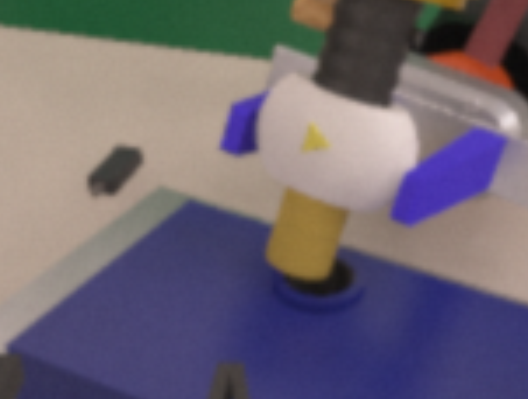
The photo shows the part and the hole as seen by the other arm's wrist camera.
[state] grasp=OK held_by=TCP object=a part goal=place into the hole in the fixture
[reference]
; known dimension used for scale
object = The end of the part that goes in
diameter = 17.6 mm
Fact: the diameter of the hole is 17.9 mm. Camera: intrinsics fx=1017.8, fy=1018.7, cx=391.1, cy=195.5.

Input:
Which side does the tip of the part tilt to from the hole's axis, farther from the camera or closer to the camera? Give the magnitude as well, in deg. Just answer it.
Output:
14° closer
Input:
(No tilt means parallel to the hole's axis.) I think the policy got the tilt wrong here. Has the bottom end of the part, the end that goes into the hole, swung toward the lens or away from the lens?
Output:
toward
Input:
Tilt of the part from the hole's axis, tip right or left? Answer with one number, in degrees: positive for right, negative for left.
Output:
-15
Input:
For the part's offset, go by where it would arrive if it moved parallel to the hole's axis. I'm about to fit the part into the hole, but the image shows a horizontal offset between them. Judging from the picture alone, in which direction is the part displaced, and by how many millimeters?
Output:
Left, 6.1 mm.
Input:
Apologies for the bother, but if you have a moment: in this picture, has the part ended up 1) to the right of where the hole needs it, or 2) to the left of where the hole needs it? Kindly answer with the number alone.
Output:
2
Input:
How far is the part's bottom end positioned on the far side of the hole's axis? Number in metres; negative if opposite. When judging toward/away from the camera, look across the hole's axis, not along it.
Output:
0.0004
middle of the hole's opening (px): (319, 275)
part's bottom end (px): (297, 264)
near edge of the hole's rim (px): (319, 295)
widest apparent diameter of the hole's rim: 67 px
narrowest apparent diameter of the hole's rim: 39 px
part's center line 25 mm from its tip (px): (324, 177)
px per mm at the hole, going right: 3.8
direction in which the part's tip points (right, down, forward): [-0.31, 0.91, 0.26]
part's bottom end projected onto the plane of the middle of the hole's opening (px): (296, 273)
